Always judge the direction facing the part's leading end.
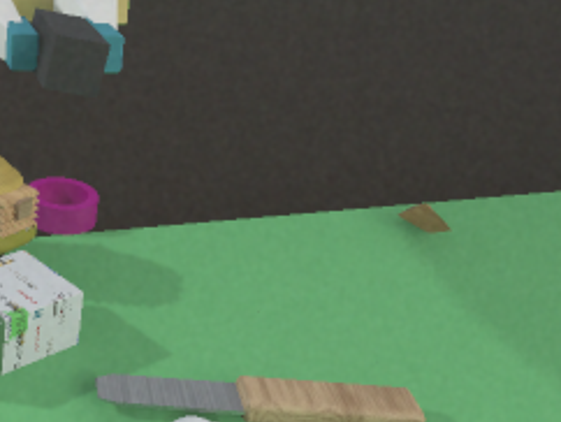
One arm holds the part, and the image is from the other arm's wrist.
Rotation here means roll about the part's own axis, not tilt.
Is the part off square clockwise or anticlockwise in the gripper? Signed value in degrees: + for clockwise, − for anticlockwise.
+10
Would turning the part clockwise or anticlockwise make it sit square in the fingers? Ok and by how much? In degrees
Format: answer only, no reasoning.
Anticlockwise, 10°
